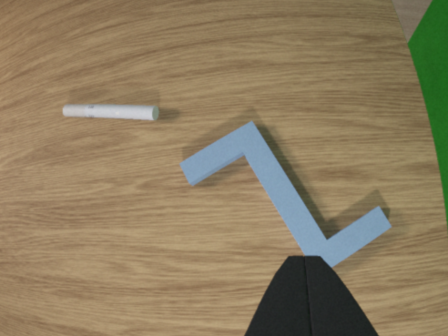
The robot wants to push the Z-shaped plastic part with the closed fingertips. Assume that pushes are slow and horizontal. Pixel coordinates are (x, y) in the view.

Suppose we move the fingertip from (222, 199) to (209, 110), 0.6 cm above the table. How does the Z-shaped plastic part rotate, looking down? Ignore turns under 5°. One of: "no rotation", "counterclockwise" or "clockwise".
clockwise
